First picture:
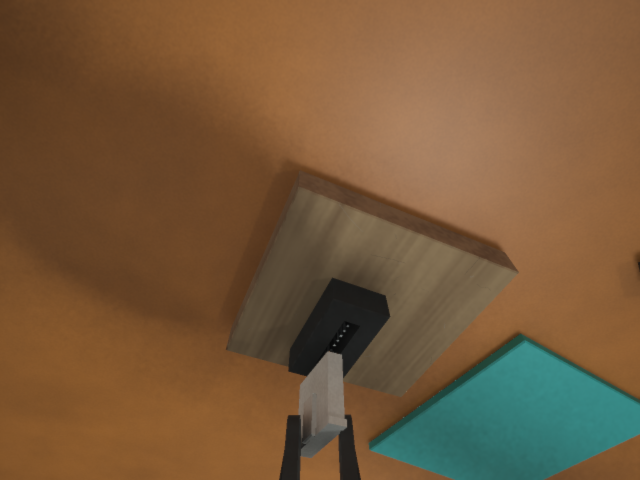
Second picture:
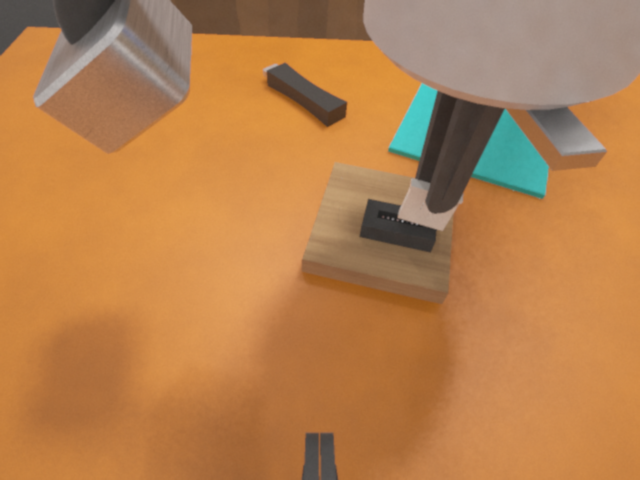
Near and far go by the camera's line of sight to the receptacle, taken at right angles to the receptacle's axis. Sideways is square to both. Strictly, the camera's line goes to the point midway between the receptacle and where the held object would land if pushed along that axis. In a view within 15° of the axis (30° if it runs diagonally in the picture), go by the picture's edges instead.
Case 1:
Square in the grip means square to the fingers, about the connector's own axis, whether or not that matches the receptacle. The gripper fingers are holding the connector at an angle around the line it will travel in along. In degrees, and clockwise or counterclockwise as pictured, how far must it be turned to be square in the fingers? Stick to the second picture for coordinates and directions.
24 degrees, counterclockwise
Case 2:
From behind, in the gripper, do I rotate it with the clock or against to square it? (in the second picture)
against
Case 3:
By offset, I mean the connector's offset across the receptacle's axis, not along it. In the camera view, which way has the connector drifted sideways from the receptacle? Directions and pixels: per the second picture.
To the right
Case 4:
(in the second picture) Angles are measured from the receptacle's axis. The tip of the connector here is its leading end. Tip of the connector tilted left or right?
Left
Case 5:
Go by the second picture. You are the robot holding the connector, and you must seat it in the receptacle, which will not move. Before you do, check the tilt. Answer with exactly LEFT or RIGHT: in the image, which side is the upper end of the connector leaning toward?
RIGHT
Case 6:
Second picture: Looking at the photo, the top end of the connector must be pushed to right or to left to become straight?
left
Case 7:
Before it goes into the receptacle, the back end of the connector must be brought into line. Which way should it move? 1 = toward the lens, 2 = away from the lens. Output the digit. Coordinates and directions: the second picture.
1
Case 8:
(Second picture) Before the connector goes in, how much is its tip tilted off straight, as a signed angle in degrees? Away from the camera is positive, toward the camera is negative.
-3°
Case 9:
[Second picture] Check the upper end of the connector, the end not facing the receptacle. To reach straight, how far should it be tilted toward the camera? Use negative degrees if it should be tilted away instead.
3°
